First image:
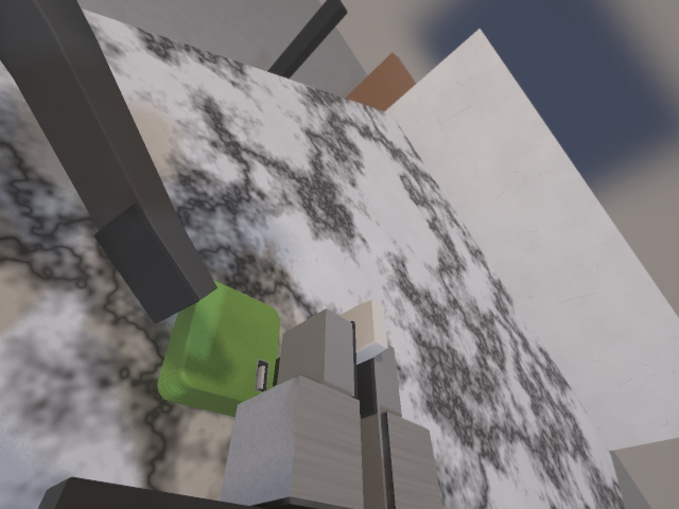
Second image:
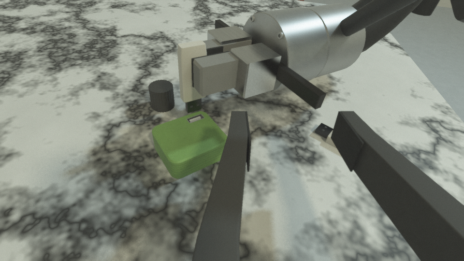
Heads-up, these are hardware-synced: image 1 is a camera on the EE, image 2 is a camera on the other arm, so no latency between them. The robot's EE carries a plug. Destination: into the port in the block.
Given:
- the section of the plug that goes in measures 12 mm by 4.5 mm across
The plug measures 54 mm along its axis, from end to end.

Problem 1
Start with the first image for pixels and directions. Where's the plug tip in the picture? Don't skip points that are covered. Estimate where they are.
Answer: (278, 374)
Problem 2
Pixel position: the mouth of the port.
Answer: (262, 375)
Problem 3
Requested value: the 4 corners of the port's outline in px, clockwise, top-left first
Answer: (258, 359), (268, 363), (265, 392), (255, 389)
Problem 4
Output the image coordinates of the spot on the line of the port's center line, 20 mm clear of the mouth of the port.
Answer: (293, 359)
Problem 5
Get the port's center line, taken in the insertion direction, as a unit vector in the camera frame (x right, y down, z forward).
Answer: [-0.72, 0.48, 0.50]
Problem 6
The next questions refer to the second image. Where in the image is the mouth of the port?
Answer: (195, 118)
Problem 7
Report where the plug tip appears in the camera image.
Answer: (193, 109)
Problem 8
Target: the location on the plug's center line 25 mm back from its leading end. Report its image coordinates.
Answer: (192, 82)
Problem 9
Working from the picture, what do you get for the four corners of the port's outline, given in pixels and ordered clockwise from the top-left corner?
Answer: (186, 119), (200, 114), (204, 117), (189, 122)
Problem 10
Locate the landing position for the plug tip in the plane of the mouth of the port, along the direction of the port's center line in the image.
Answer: (193, 115)
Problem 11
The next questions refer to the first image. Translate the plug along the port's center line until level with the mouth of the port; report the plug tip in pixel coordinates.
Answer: (269, 378)
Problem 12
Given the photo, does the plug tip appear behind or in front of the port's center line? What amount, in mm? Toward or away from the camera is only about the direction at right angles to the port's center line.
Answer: 2.7 mm behind
